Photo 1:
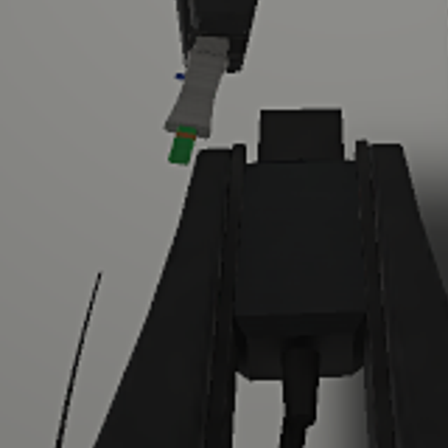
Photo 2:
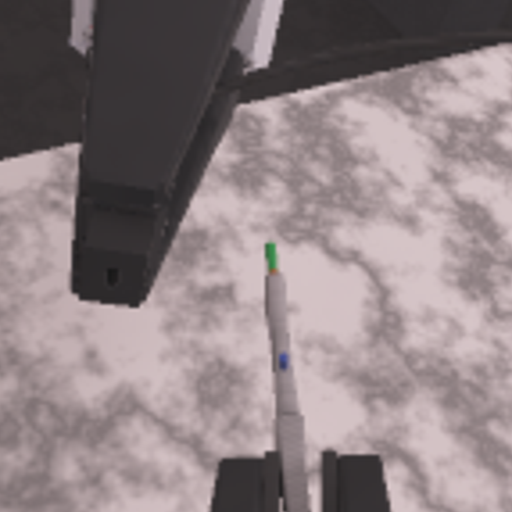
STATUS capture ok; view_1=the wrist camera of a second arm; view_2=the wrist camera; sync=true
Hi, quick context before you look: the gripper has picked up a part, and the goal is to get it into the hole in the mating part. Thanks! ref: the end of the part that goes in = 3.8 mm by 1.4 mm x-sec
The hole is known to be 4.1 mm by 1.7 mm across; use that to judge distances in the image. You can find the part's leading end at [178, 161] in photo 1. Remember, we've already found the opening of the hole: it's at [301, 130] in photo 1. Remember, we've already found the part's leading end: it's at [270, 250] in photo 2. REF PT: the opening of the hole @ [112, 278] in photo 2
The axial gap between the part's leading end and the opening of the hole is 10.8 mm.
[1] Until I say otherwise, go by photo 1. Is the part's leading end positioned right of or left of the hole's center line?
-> left

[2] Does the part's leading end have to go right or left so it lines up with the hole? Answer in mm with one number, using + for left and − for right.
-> -19.3

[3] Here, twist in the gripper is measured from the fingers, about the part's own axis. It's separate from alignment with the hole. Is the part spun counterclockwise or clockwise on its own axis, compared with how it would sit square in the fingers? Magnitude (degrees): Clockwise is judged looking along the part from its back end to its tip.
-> Hard to tell from this view: probably between 18 deg clockwise and 16 deg counterclockwise. I'd look again from closer, or from another side.

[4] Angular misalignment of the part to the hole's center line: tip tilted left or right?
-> left

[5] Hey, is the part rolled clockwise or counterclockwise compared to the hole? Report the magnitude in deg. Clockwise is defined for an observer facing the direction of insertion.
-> Unclear from this view: somewhere between 1 deg counterclockwise and 35 deg counterclockwise. A closer look or another angle would help.

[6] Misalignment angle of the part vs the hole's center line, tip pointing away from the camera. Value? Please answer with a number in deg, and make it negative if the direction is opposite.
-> -8

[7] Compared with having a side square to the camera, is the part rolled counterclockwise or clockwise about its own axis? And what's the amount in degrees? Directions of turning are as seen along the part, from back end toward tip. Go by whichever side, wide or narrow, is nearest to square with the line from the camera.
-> Can't tell exactly from this view: somewhere between 36 deg clockwise and 3 deg counterclockwise. A closer look or another angle would help.

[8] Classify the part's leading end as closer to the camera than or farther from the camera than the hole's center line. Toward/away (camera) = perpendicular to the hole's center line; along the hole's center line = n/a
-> farther
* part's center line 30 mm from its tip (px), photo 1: [210, 48]
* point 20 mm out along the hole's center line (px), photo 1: [301, 31]
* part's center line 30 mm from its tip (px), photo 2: [291, 461]
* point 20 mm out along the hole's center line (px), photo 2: [85, 388]
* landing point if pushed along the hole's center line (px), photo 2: [273, 196]
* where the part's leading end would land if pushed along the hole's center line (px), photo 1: [168, 221]

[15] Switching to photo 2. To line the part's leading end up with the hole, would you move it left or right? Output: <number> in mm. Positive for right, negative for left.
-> -21.8

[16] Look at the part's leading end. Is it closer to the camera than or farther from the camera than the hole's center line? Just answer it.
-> closer

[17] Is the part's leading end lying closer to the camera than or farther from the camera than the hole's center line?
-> closer
